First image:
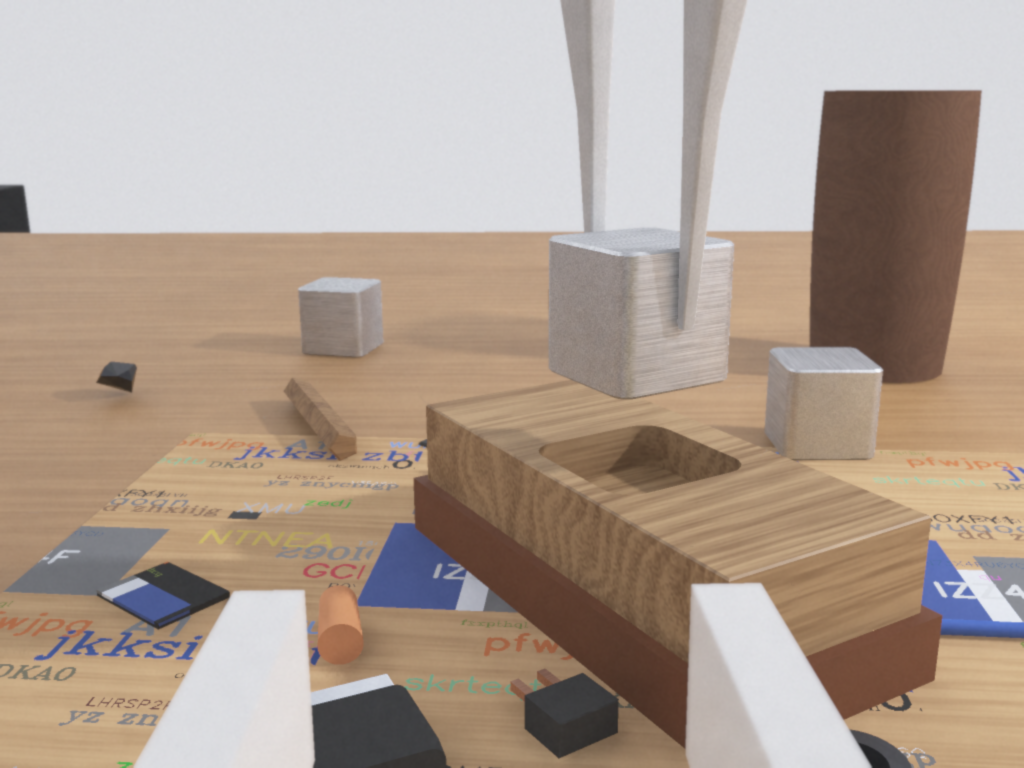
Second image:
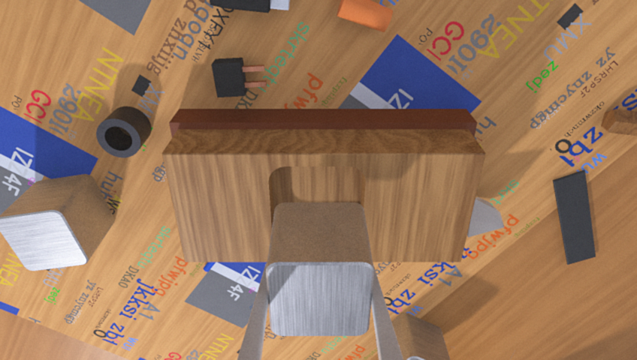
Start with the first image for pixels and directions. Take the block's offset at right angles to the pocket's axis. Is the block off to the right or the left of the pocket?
It's off to the left.
